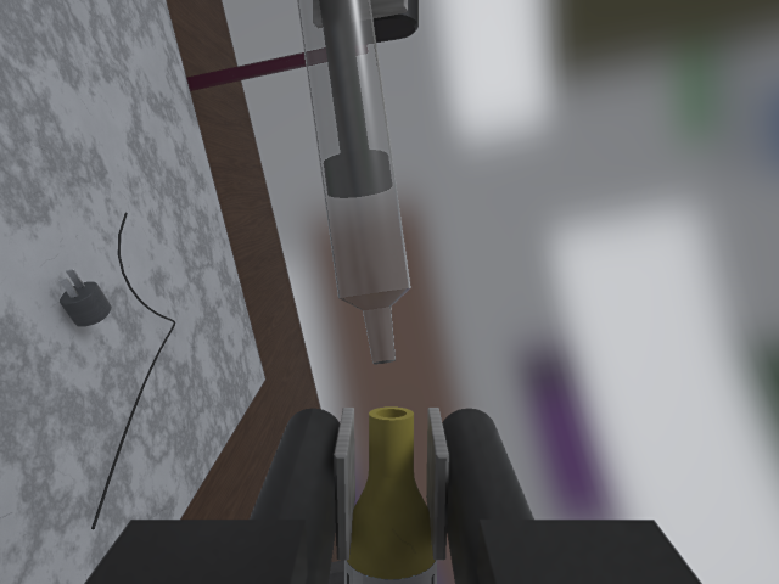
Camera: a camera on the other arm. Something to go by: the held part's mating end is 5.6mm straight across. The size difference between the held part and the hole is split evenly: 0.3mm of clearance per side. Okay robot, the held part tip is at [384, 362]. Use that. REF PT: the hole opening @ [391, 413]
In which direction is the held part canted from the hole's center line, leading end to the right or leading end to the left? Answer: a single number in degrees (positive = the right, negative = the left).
8
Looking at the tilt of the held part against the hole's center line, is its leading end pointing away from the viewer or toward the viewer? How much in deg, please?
toward, 4°
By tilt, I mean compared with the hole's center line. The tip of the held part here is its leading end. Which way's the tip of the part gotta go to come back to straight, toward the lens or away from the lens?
Away
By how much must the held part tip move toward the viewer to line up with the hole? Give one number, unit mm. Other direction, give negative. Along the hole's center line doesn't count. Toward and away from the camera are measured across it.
-4
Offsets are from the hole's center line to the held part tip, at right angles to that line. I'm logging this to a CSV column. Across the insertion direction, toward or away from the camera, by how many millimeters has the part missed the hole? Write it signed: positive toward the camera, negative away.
4
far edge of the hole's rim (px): [391, 408]
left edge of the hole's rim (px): [376, 413]
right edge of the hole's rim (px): [406, 413]
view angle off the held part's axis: 83°
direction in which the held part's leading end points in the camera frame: [0.14, 0.99, -0.02]
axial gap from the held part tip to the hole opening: 11 mm
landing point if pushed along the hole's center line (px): [384, 418]
